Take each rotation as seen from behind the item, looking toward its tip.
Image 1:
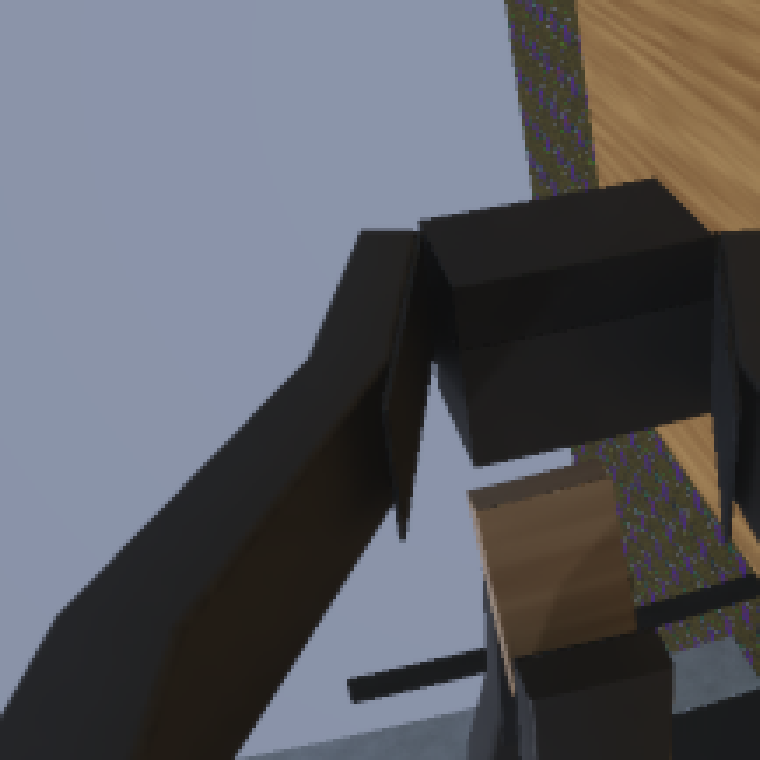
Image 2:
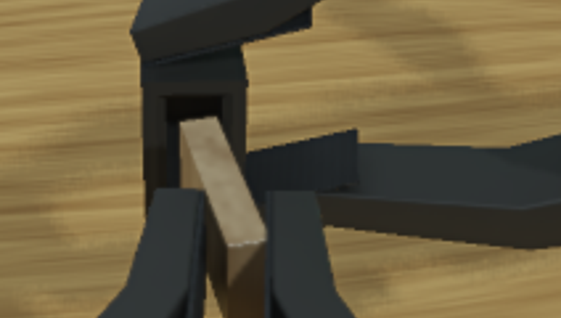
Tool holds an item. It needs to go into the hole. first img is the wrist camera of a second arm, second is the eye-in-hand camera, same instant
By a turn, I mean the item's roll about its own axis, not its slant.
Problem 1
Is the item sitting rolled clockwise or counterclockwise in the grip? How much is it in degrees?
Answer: Clockwise, 1 degree
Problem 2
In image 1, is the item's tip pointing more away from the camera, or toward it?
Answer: Toward
